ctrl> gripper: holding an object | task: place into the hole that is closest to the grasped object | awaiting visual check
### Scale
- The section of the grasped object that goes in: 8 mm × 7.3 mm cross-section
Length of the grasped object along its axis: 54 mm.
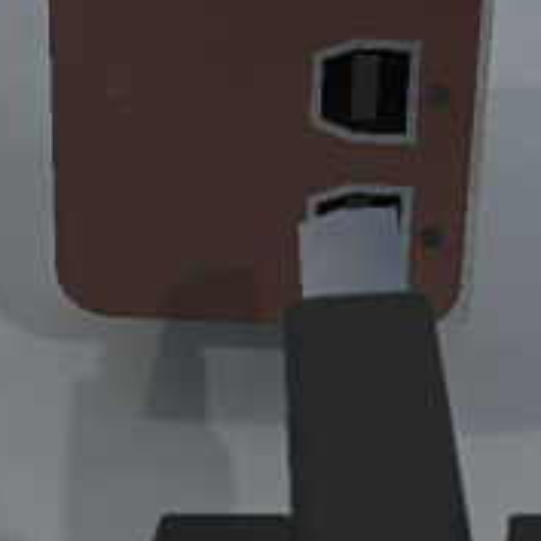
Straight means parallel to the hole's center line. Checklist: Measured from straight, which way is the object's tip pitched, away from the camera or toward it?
The tip is pitched 6° toward the camera.
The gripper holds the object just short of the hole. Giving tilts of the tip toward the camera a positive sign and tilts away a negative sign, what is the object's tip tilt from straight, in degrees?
+6°
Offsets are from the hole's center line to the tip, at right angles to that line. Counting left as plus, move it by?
-0.8 mm
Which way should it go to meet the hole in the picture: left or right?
Right
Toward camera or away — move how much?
2.0 mm toward the camera.
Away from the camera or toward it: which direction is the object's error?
Away from the camera.
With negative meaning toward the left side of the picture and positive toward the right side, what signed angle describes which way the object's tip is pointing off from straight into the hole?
-6°
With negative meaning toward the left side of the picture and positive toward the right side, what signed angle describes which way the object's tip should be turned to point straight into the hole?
+6°
